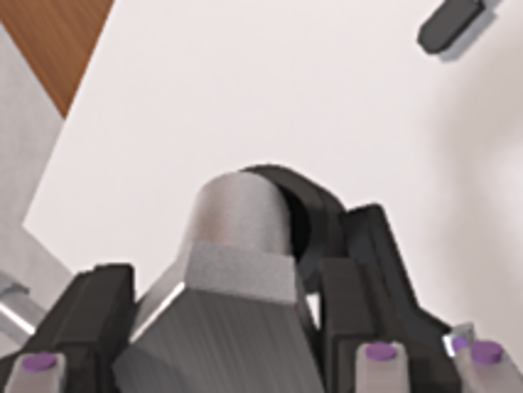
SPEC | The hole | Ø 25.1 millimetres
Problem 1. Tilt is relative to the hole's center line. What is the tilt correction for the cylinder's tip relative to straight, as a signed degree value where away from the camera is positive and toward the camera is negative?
-21°
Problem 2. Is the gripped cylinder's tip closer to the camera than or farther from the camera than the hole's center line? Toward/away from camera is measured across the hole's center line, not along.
farther
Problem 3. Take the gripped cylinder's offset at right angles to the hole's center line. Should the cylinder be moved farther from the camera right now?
No
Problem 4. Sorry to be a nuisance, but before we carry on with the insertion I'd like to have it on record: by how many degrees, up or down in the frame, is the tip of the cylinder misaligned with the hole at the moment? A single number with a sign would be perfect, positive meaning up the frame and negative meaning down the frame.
+18°
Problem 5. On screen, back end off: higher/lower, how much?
Lower, 18°
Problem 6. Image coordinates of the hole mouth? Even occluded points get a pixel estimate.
(263, 230)
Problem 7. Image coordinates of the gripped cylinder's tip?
(239, 217)
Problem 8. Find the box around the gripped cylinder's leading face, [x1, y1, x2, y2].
[197, 177, 280, 256]
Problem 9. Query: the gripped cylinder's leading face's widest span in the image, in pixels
83 px
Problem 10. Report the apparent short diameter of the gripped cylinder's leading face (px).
78 px
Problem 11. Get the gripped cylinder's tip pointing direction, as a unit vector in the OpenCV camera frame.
[-0.06, -0.19, 0.98]
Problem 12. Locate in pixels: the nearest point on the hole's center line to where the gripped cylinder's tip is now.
(255, 227)
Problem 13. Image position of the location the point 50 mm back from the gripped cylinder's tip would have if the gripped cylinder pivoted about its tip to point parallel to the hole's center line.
(165, 196)
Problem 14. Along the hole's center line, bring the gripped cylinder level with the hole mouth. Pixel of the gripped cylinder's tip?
(248, 219)
